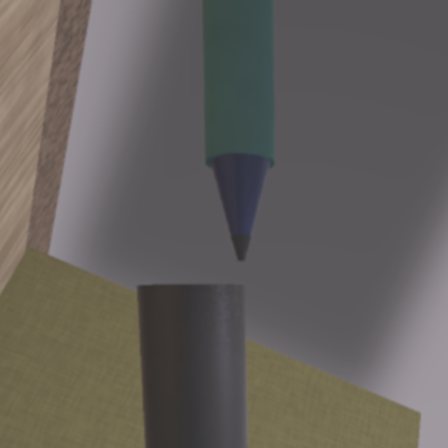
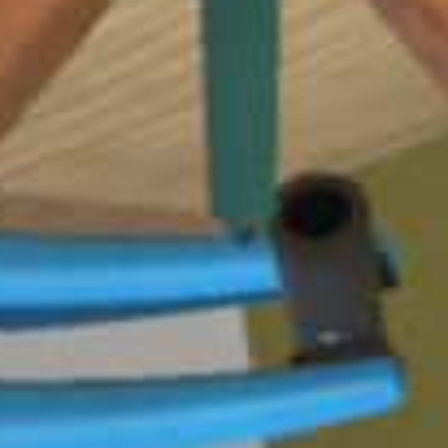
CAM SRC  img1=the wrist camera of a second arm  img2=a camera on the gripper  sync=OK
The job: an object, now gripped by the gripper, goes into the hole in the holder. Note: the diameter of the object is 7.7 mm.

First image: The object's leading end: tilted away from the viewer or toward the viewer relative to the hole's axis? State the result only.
Toward
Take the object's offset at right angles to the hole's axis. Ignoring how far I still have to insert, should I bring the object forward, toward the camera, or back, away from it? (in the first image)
I should bring it back.
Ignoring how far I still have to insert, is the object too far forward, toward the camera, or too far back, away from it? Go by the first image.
It's too far forward.
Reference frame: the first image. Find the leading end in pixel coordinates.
(241, 260)
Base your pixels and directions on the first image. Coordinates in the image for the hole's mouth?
(191, 285)
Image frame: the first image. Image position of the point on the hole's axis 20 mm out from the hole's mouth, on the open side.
(185, 108)
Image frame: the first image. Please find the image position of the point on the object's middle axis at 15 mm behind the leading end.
(239, 119)
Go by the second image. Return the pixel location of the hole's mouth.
(316, 211)
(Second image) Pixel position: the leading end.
(242, 248)
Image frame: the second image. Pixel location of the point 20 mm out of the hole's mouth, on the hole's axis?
(299, 119)
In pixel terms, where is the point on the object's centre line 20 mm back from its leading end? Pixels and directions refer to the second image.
(241, 156)
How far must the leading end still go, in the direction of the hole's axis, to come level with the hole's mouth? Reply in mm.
2 mm
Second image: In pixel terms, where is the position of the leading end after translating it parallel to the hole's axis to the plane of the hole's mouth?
(245, 258)
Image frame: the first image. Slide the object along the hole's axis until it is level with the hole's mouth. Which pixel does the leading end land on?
(241, 282)
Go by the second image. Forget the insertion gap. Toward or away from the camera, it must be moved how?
Away from the camera
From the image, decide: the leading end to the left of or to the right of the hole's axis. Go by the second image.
Left
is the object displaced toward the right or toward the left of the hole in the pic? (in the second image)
toward the left
